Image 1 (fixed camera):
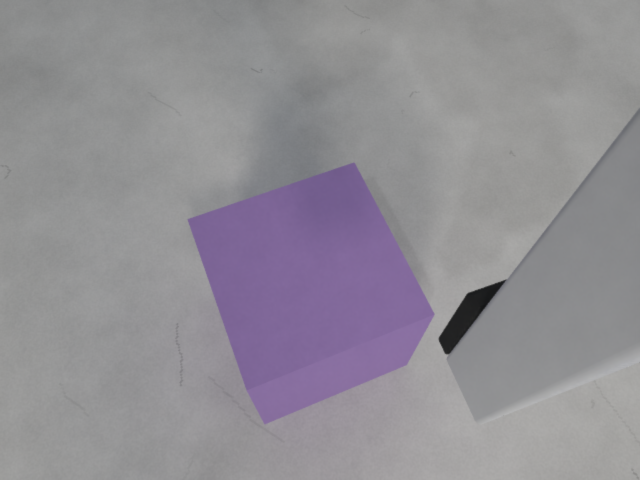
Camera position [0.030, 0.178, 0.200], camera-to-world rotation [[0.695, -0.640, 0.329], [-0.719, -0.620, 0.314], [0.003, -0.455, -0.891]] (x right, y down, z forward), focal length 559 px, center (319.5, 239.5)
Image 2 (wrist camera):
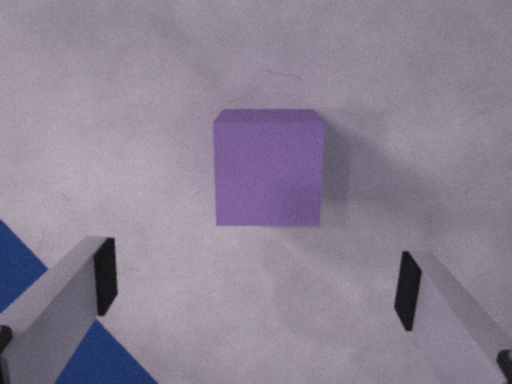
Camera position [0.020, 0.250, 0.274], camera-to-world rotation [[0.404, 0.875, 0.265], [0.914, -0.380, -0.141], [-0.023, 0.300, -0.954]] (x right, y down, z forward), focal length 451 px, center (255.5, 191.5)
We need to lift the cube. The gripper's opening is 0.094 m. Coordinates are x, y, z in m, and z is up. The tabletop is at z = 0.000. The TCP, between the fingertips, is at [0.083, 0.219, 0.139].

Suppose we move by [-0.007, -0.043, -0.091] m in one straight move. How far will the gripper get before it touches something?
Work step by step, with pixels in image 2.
Path of the gripper's tip: [256, 272] to [181, 210]
Height above the table: 0.139 m to 0.048 m
After 0.095 m, a finger hits the cube at [278, 199].
Answer: About 0.095 m
